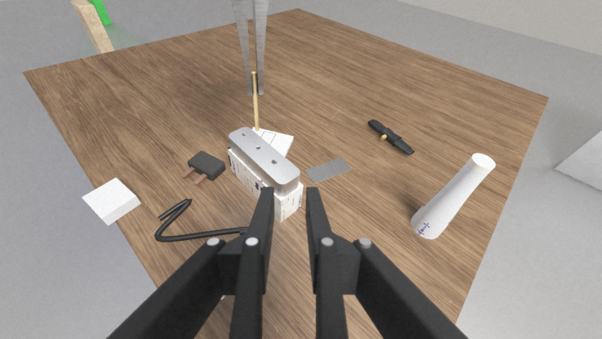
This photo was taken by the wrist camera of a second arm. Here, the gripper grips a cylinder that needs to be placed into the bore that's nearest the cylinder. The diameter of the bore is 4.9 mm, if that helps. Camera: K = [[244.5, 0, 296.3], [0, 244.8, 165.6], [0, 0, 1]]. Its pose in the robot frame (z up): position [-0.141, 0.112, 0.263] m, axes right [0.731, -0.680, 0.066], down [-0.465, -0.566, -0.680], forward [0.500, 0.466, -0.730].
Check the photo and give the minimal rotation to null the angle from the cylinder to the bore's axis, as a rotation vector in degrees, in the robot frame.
[6, -5, 0]

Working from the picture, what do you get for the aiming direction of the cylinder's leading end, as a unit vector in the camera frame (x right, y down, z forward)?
[-0.05, 0.77, 0.63]

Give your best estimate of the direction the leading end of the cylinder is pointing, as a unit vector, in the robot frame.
[-0.08, -0.11, -0.99]

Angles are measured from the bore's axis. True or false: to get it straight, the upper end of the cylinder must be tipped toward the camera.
True

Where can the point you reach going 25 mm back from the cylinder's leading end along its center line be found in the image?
(255, 108)

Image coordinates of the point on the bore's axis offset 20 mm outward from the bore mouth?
(257, 134)

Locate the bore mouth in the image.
(258, 147)

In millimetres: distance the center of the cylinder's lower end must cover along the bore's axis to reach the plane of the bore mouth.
27 mm

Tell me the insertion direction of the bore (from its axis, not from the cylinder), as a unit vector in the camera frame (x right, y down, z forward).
[-0.07, 0.68, 0.73]

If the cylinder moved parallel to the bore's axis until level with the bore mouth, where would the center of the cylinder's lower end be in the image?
(258, 148)

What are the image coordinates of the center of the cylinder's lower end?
(257, 130)
